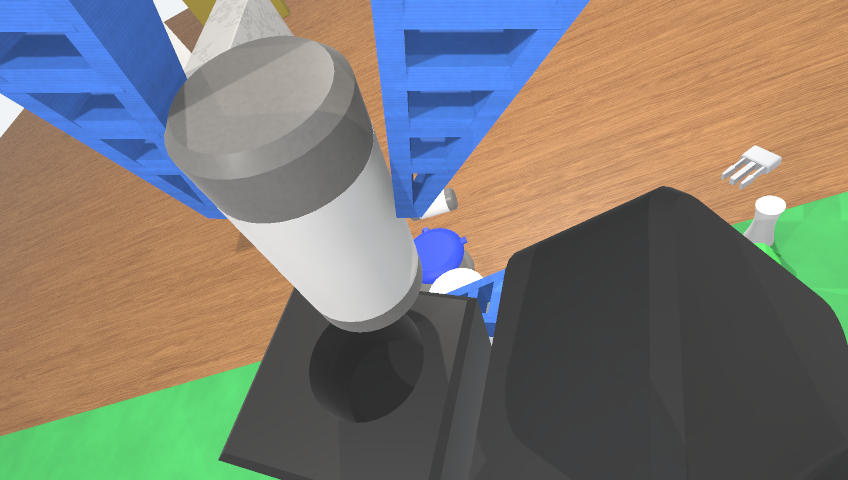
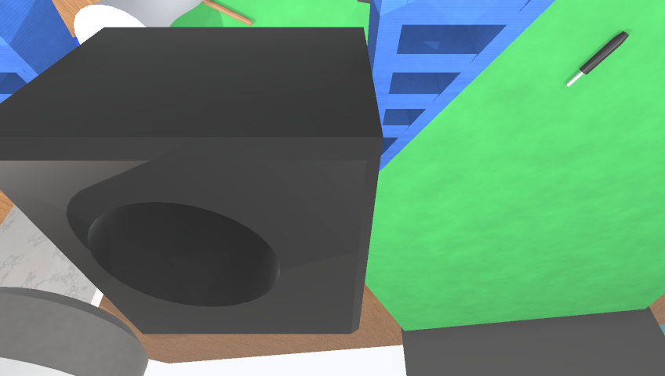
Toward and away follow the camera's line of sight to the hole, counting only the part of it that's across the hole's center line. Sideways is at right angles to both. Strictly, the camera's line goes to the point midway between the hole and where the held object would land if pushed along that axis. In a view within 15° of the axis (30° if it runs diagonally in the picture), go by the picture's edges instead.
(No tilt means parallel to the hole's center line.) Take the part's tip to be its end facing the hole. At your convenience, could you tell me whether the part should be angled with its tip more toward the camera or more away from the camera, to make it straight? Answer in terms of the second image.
Toward
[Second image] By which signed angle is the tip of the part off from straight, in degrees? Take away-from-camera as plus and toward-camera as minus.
+4°
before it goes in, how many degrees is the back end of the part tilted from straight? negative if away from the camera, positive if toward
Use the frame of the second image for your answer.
+4°
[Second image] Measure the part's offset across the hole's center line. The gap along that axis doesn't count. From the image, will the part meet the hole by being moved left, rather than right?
No
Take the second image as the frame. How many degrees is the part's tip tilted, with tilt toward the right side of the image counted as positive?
2°
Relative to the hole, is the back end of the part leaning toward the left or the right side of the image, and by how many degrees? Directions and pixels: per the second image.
Toward the left side, 2 degrees
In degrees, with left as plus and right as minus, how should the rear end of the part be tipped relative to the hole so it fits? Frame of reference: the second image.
-2°
